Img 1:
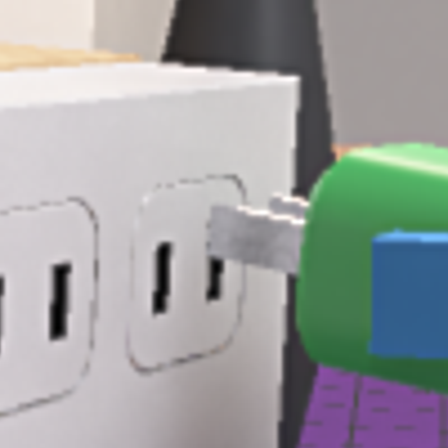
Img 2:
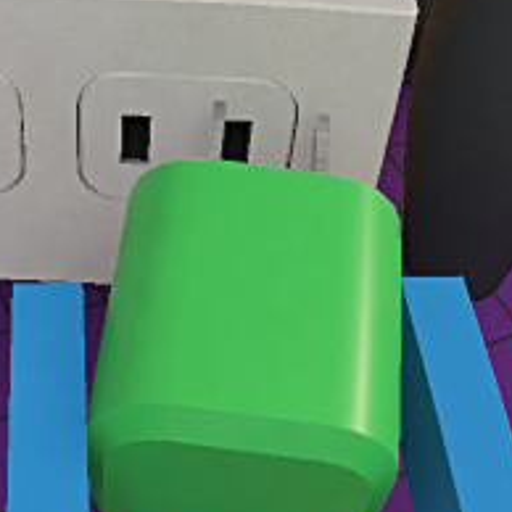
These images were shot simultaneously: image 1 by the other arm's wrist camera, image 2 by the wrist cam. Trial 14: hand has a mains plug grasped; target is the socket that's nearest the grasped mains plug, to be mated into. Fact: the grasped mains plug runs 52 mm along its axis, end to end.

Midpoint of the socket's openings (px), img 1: (189, 271)
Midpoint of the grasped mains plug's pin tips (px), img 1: (240, 224)
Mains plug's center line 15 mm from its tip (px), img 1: (342, 245)
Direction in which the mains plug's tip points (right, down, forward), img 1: [-0.88, -0.13, 0.46]
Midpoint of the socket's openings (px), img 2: (185, 142)
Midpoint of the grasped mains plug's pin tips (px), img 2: (269, 123)
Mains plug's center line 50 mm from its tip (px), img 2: (234, 487)
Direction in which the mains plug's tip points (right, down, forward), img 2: [0.18, -0.80, 0.57]
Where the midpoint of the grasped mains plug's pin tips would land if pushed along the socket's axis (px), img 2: (269, 118)
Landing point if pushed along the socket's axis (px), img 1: (233, 223)

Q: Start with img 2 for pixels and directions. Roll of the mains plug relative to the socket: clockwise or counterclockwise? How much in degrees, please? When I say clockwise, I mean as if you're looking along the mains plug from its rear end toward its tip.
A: 0°

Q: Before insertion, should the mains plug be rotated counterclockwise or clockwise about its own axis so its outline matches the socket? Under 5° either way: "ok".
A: ok

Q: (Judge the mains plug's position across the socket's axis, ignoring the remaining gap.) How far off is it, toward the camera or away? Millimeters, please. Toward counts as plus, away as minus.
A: +3.7 mm

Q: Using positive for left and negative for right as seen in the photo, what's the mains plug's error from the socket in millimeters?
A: -10.6 mm

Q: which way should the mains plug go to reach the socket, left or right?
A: left

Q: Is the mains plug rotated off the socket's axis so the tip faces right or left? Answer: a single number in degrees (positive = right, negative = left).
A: 6

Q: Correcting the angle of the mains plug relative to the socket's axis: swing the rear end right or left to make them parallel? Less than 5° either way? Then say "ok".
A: Right

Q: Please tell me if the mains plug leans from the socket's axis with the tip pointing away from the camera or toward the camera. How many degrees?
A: Toward, 3°

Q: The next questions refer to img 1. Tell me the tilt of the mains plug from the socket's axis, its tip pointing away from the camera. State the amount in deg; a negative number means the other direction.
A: 5

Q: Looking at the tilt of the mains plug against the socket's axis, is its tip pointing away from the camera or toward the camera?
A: Away
